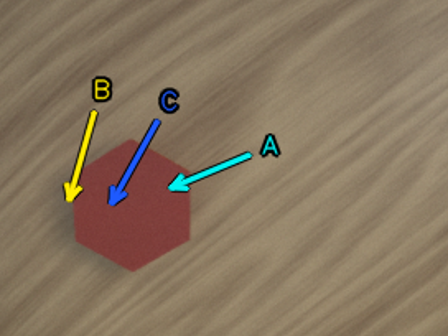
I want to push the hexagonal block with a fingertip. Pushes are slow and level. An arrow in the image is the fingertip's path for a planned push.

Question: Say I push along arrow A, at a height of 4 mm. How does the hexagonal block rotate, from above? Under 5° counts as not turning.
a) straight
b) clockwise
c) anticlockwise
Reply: a
